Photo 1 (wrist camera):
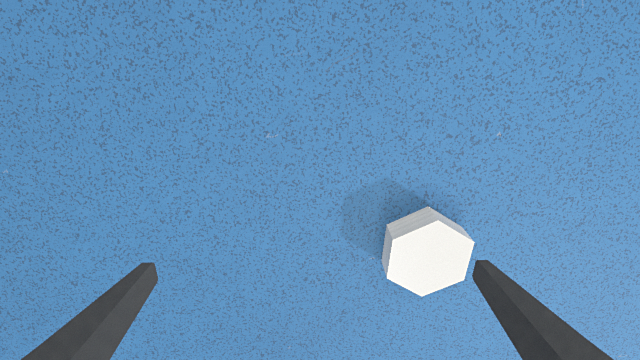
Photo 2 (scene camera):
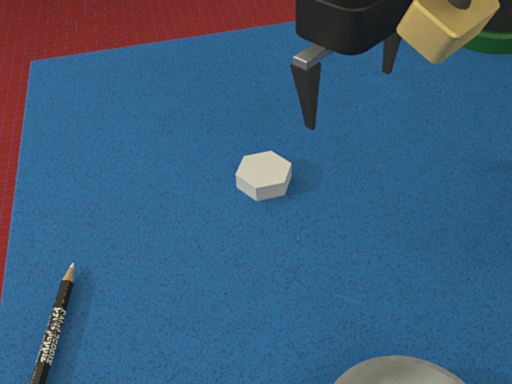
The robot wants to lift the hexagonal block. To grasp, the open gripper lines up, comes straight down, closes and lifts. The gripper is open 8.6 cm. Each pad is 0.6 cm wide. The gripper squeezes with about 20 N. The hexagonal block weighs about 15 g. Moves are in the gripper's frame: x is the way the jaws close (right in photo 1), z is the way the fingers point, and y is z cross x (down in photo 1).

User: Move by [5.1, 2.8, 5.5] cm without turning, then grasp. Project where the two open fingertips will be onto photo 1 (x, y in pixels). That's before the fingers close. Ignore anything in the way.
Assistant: [334, 240] and [516, 239]

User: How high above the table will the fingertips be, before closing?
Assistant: 1.0 cm

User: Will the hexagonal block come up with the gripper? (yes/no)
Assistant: yes

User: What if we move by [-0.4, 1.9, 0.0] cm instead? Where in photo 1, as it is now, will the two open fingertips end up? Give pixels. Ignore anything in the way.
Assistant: [157, 323] and [449, 320]

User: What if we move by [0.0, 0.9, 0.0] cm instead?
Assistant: [163, 297] and [467, 294]

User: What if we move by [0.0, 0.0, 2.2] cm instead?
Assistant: [186, 227] and [443, 226]

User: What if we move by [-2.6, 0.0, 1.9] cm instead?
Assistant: [101, 233] and [367, 231]
